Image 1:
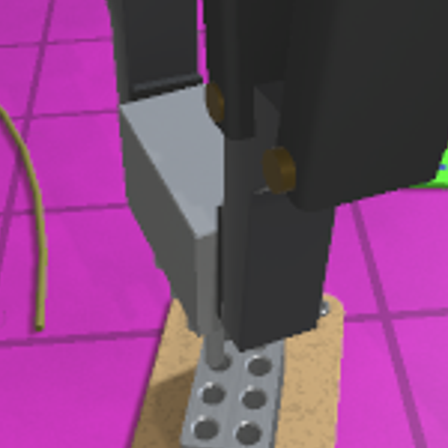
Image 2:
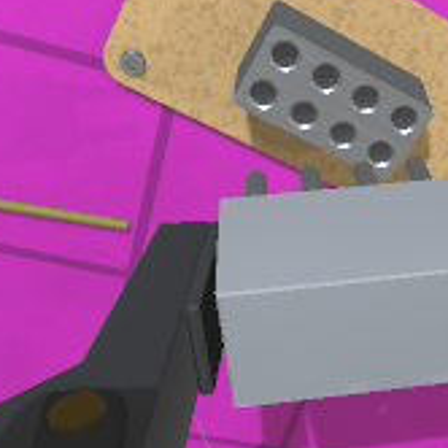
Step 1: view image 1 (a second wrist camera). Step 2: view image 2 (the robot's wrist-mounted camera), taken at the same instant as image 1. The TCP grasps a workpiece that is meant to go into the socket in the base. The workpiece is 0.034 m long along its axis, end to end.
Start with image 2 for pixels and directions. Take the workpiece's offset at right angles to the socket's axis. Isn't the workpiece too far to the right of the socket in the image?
No

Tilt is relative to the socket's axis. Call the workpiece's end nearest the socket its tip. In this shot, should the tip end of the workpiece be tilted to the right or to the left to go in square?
It should be tilted to the right.

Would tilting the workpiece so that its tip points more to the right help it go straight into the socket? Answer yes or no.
yes

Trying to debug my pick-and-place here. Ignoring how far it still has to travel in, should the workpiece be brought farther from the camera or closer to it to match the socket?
Closer

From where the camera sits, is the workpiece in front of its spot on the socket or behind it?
behind

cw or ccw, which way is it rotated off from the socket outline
ccw

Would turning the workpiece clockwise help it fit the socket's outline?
Yes.
